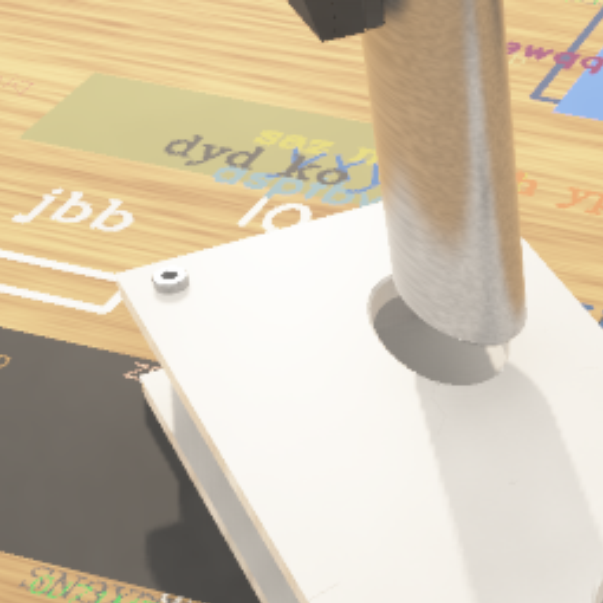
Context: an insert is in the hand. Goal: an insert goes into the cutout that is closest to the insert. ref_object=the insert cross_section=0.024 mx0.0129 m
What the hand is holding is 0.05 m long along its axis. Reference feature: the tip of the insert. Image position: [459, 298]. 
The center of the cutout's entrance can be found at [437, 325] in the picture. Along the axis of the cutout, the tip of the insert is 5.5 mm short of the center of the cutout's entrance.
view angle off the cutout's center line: 55.4°
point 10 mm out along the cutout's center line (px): [429, 254]
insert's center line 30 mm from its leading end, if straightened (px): [436, 62]
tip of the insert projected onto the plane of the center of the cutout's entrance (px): [463, 337]
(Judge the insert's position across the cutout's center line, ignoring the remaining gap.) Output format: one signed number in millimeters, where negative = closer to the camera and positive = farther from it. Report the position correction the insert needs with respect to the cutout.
3
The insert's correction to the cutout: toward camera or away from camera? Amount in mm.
Away from camera, 3 mm.
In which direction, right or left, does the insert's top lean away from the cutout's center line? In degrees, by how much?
left, 0.3°
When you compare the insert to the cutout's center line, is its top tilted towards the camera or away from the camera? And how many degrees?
towards, 0.4°
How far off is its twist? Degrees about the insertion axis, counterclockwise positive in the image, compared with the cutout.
+3.3
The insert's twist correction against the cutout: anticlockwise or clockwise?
The twist correction is clockwise.
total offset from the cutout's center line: 4 mm
